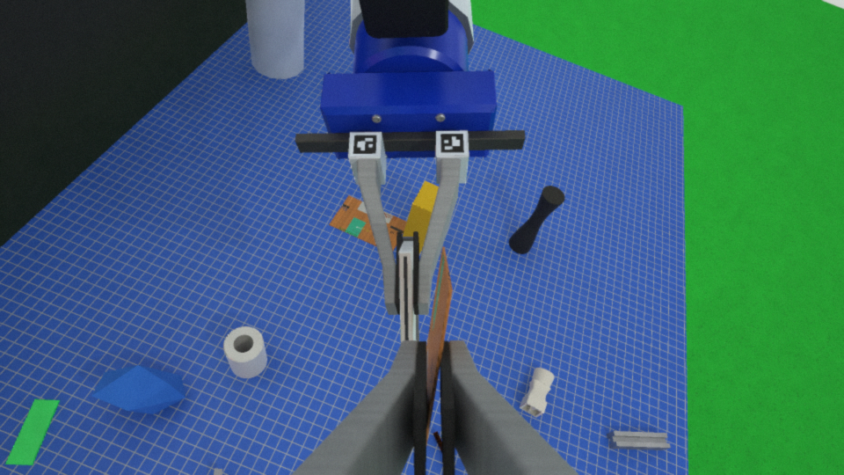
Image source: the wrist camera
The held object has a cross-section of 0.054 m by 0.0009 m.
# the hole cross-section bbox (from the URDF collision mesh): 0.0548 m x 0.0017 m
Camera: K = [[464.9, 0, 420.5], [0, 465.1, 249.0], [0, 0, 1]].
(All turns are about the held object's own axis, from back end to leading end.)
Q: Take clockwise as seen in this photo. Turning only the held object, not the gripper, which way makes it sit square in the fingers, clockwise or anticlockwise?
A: anticlockwise
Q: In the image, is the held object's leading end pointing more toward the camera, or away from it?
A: away
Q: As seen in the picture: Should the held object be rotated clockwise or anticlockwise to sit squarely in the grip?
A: anticlockwise
